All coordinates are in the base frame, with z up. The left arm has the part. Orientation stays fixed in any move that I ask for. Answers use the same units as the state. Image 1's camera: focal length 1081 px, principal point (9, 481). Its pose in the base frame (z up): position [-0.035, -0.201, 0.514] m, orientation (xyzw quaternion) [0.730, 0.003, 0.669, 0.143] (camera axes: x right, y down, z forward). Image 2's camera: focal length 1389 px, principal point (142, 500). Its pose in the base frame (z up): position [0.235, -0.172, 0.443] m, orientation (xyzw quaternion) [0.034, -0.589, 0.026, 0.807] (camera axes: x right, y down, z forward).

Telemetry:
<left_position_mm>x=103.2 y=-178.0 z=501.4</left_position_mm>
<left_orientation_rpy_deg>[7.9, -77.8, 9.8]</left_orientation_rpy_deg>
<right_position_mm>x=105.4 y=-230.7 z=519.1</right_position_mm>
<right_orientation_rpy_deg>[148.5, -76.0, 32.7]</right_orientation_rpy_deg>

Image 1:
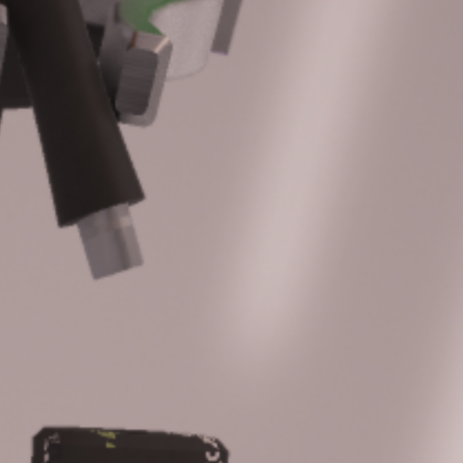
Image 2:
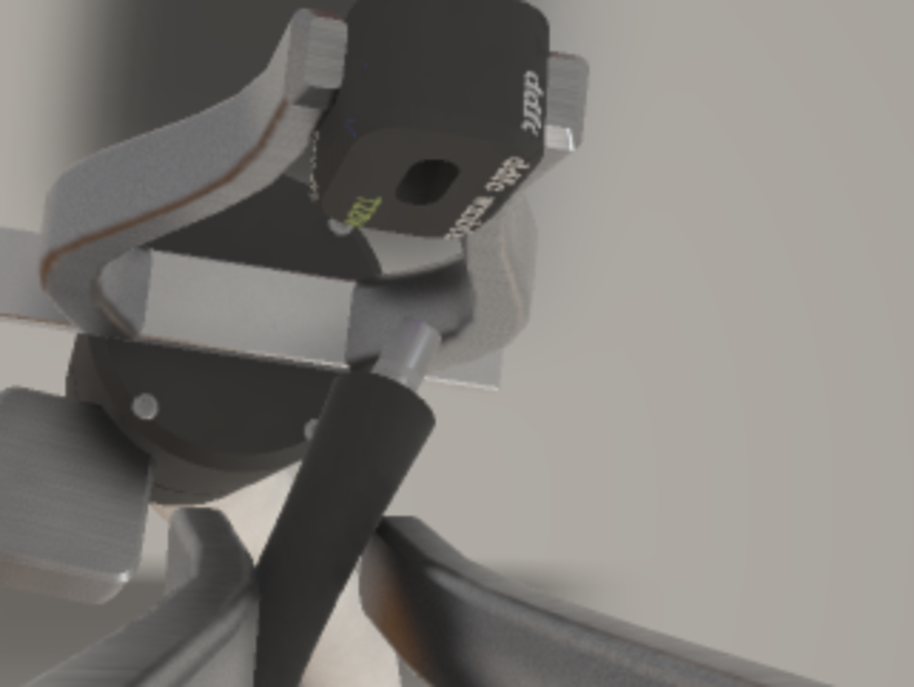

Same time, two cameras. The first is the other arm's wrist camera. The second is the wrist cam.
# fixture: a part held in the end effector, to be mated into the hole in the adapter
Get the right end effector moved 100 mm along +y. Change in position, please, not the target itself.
x=0.0 y=100.0 z=0.0
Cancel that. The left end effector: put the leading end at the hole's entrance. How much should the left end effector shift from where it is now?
x=-6.4 y=-19.1 z=5.4
